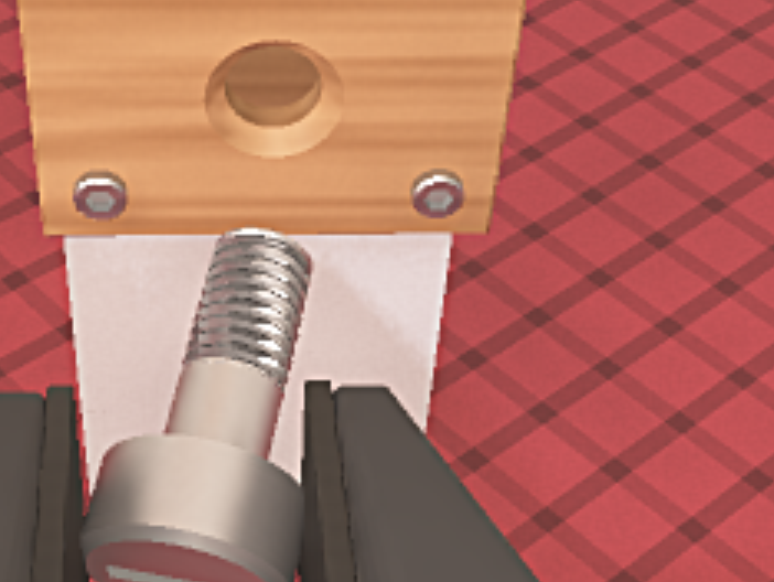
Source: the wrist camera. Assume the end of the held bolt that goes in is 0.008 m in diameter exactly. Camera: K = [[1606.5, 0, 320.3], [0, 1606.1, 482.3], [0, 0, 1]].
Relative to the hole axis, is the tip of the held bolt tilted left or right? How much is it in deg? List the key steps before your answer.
Tip at (264, 255)
20 mm back along its center line: (206, 485)
If it were straight, that would be at (274, 450)
The difference has a component of 72.0 px left
At about 14.33 px/mm, that's 72.0 / 14.33 = 5.0 mm
Its back end leans asin(5.0 / 20) = 14° that way, so its tip points right
=> 14° right
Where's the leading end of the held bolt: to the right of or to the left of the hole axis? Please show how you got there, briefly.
Tip at (264, 255), hole at (274, 100)
Gap along the axis ≈ 20.1 mm
Pushed straight in, it lands at (255, 97)
Its miss has a component of 18.3 px left
Scale that way ≈ 11.79 px/mm
Offset = 18.3 / 11.79 = 1.6 mm
=> left
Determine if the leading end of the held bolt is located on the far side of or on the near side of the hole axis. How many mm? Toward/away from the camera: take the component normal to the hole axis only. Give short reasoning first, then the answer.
Tip at (264, 255), hole at (274, 100)
Gap along the axis ≈ 20.1 mm
Pushed straight in, it lands at (255, 97)
Its miss has a component of 4.2 px to the near side
Scale that way ≈ 9.79 px/mm
Offset = 4.2 / 9.79 = 0.4 mm
=> 0.4 mm to the near side
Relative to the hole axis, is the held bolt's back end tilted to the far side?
yes
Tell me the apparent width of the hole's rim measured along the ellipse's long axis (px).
98
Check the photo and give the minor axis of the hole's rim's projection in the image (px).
81
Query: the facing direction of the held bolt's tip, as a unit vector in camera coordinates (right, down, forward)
[0.19, -0.88, 0.44]
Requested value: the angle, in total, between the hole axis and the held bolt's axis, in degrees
20
